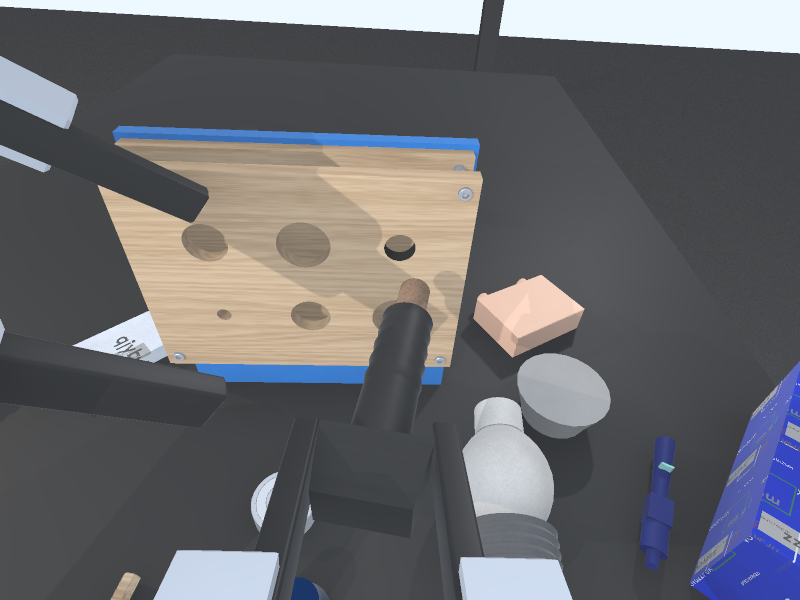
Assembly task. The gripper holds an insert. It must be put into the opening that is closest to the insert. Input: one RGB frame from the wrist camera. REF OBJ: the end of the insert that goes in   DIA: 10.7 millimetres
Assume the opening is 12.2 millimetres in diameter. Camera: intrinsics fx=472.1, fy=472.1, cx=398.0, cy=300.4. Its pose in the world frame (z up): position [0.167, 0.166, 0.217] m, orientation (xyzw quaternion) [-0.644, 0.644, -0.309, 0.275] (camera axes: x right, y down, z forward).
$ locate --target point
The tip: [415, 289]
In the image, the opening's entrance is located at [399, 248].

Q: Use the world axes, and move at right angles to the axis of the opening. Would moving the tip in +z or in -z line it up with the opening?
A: +z
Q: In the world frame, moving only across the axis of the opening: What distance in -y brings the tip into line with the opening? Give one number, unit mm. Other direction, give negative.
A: -5
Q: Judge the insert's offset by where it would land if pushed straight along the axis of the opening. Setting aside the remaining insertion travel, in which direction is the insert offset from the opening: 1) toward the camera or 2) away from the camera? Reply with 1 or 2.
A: 2
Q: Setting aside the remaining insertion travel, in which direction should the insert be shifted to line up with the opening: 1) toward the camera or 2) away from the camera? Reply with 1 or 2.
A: 1
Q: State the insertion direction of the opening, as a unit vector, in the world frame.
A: [1.00, 0.00, 0.00]
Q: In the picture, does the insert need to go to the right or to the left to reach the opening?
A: It needs to go to the left.
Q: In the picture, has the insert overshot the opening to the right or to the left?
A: It has overshot to the right.
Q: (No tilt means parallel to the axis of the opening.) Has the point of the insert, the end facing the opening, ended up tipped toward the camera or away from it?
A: Away from it
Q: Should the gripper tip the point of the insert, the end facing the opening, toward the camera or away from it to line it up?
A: Toward the camera
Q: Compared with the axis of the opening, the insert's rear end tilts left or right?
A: Left
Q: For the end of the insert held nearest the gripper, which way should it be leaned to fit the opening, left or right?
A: right
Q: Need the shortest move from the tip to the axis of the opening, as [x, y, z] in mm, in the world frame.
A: [0.0, 5.2, 3.0]
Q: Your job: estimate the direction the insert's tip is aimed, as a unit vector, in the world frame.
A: [0.98, -0.19, -0.04]
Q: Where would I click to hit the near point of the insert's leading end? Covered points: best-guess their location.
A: [414, 278]
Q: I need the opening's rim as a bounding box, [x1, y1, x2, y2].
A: [384, 235, 415, 260]
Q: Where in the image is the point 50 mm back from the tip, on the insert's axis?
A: [389, 397]
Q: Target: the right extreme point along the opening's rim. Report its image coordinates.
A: [415, 247]
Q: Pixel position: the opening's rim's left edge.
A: [384, 249]
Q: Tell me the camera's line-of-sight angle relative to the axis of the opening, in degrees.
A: 35 degrees
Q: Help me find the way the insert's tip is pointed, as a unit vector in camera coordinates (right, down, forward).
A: [0.17, -0.61, 0.77]
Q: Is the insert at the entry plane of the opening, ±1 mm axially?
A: No
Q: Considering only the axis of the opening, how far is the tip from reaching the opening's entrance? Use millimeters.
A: 21 mm
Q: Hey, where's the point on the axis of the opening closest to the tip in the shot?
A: [401, 282]
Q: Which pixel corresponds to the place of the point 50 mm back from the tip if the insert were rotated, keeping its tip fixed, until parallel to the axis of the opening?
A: [423, 405]
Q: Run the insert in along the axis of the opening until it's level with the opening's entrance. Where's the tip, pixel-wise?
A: [412, 254]
